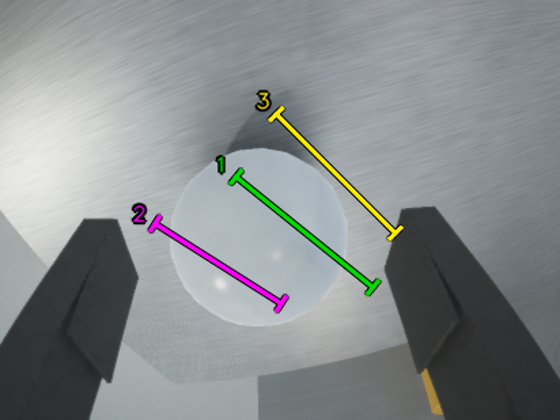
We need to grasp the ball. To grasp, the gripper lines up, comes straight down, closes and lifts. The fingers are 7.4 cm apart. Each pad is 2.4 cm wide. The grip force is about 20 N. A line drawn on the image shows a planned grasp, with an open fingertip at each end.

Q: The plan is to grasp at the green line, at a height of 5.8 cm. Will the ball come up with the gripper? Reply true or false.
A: false
